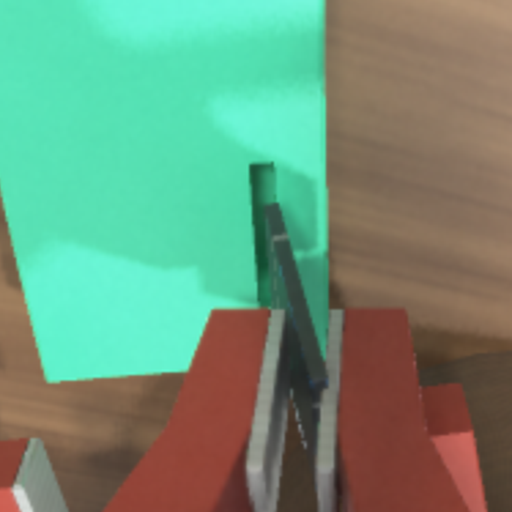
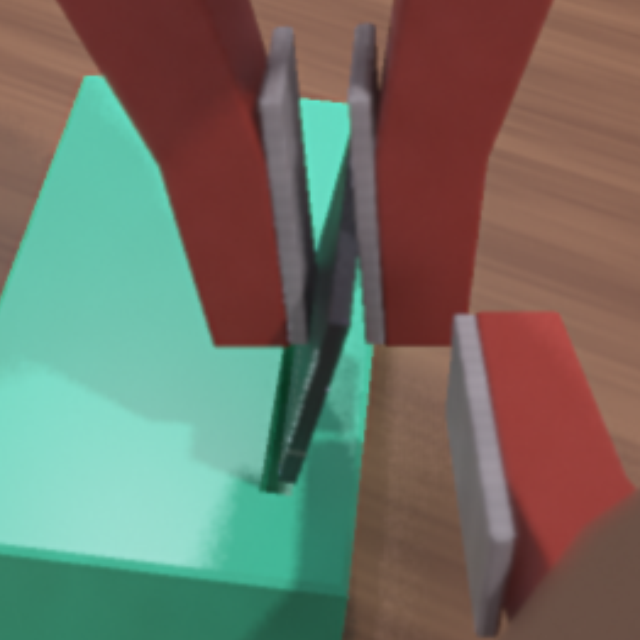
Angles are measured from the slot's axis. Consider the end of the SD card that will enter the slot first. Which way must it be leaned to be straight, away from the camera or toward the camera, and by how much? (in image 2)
Toward the camera, 11°
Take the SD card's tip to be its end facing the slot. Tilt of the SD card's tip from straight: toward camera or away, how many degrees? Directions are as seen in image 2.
Away, 11°
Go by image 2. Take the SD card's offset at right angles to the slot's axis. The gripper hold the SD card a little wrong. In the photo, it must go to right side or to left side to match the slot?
Left side
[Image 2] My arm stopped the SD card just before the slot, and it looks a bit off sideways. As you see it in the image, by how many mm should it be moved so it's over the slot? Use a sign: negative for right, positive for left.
+1.0 mm
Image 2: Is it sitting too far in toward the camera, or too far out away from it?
Too far in toward the camera
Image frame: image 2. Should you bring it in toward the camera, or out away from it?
Out away from it
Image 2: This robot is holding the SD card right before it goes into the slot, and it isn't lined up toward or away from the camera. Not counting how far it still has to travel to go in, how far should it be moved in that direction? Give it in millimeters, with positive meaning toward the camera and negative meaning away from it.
-1.6 mm
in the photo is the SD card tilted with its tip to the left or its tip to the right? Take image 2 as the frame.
left
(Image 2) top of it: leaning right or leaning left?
right
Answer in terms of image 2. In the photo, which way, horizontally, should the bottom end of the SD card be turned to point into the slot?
Right
